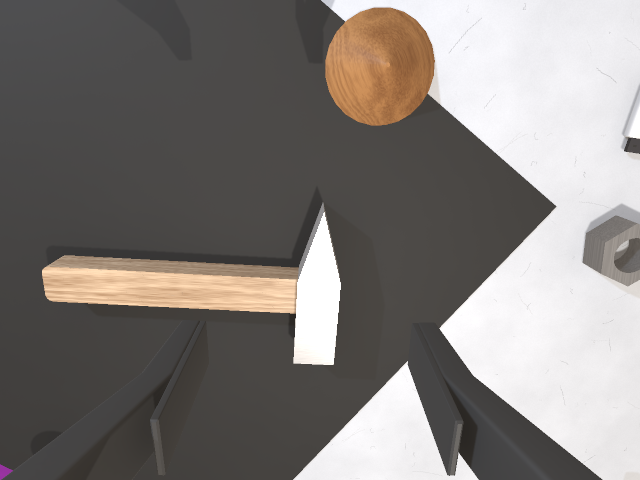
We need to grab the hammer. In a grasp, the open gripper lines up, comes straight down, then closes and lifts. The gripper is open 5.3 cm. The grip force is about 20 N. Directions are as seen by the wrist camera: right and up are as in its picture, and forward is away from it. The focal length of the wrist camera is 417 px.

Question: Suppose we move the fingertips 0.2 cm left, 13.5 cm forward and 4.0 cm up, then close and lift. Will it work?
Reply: No

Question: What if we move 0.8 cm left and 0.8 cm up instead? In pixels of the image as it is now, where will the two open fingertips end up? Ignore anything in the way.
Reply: (176, 310) and (378, 312)

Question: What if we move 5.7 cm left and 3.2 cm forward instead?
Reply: (64, 318) and (221, 320)

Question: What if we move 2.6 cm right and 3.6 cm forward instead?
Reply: (310, 317) and (461, 318)

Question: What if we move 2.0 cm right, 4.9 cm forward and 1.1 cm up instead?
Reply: (295, 280) and (434, 282)

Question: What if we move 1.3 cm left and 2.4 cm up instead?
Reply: (157, 251) and (359, 254)

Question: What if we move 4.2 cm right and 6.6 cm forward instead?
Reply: (351, 303) and (476, 305)
